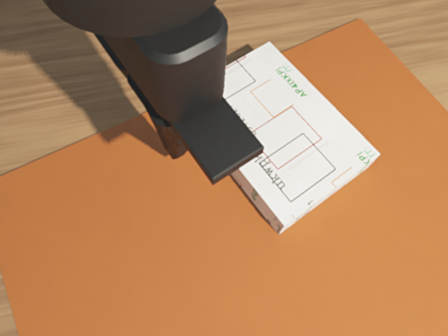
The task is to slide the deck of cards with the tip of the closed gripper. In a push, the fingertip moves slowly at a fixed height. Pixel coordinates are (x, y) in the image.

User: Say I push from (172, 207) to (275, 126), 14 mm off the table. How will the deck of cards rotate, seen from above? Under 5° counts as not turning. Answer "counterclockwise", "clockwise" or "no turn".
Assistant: no turn
